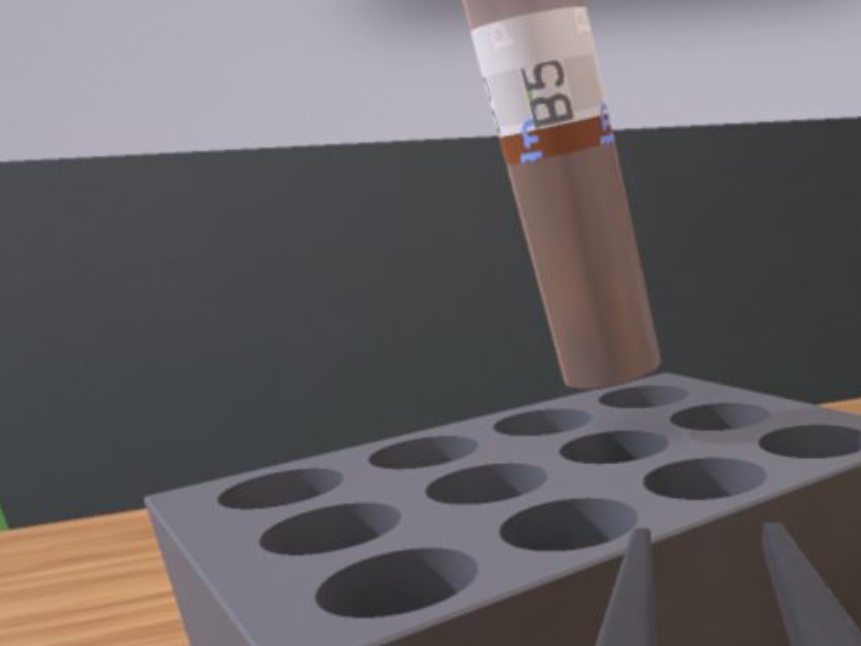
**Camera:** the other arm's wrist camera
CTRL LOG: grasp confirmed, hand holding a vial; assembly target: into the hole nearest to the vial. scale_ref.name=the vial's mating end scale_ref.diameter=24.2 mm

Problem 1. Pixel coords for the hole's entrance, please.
(614, 446)
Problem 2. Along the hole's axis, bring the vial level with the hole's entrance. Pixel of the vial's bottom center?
(620, 443)
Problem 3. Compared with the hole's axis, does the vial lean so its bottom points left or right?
Right
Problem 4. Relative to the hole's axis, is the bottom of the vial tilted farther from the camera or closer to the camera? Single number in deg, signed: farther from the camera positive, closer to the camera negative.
4
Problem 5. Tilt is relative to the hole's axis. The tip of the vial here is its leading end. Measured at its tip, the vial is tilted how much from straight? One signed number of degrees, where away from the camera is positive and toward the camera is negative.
+4°
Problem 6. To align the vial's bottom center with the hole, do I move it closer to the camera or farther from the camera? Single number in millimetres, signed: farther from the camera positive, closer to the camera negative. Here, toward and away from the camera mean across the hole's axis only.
-2
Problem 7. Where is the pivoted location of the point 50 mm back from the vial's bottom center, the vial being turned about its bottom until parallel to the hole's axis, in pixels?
(592, 154)
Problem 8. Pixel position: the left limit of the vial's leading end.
(570, 383)
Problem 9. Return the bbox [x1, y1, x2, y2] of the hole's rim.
[559, 430, 668, 464]
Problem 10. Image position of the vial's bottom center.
(613, 374)
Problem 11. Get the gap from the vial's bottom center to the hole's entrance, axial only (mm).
18 mm
